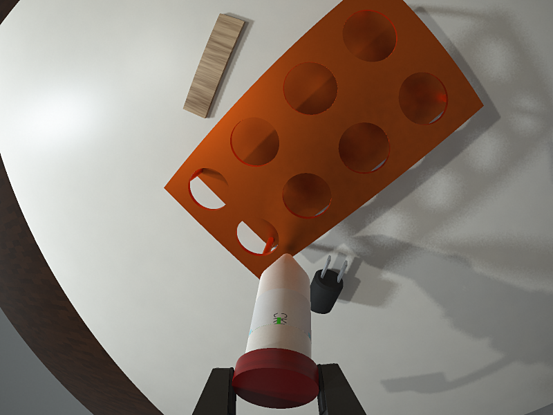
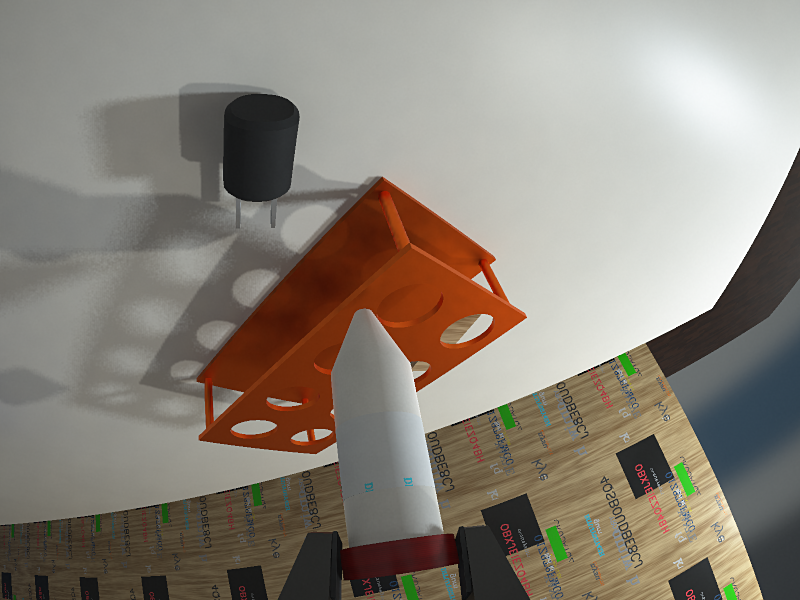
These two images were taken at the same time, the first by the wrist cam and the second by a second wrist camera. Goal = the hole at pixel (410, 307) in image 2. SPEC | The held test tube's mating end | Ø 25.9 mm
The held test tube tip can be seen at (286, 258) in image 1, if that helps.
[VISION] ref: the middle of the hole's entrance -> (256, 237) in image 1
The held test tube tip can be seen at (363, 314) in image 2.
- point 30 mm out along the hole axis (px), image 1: (242, 266)
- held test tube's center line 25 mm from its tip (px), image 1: (284, 285)
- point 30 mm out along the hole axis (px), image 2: (434, 374)
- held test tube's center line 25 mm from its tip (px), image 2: (371, 377)
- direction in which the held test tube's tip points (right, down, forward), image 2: [-0.16, -0.78, 0.60]
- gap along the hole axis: 0.0053 m
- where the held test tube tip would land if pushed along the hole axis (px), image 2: (360, 302)
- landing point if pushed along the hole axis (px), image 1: (288, 253)

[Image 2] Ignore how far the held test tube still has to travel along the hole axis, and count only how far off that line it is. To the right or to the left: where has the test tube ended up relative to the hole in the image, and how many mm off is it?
To the left, 17.2 mm

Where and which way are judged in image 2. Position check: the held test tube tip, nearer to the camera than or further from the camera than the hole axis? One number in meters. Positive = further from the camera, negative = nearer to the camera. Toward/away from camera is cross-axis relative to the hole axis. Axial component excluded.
-0.0120

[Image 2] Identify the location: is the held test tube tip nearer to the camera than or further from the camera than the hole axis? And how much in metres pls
0.0120 m nearer

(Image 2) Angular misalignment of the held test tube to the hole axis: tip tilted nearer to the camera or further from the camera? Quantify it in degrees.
1° further

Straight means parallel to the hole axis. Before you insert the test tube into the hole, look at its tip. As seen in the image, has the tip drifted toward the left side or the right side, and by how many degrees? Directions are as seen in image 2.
The right side, 6 degrees

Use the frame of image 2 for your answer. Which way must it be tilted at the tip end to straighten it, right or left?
left

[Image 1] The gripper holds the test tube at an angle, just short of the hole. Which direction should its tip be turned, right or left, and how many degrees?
Right, 6 degrees

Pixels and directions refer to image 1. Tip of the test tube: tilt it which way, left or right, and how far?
6° to the right
